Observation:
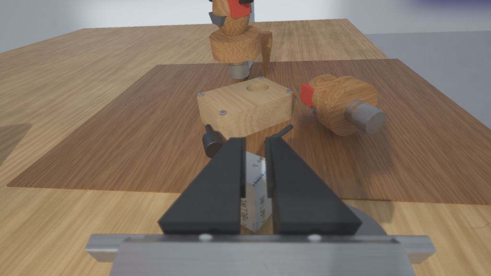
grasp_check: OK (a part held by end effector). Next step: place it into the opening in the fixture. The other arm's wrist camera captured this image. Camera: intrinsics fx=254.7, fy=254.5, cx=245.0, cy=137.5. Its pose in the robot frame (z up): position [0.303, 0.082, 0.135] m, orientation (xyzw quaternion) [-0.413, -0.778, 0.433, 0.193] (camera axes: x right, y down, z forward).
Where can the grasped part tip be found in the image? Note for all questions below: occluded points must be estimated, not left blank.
(240, 74)
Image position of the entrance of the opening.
(257, 87)
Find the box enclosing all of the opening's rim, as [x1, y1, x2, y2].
[246, 83, 268, 92]
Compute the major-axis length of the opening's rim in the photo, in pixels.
23 px
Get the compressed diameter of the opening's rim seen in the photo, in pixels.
9 px
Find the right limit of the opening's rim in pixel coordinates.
(268, 86)
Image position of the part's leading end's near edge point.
(240, 79)
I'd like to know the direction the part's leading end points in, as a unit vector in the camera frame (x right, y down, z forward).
[0.11, 0.76, 0.64]
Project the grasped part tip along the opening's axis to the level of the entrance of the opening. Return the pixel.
(240, 83)
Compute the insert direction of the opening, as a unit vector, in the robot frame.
[0.00, 0.00, -1.00]
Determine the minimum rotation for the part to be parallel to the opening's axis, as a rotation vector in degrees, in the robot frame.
[1, -7, 0]
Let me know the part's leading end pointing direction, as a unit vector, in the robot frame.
[-0.12, -0.02, -0.99]
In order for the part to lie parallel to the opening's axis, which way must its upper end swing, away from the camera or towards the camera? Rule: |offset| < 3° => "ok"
away
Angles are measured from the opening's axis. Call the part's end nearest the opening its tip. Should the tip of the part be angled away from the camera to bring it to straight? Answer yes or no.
no
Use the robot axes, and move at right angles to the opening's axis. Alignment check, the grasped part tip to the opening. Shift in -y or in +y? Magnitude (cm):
+y, 2.34 cm
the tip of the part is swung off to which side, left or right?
right
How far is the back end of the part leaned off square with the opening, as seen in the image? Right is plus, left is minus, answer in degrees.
-3°
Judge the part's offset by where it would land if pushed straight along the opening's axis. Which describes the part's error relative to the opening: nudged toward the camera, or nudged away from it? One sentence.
It's nudged away from the camera.
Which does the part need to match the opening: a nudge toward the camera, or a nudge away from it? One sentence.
It needs a nudge toward the camera.
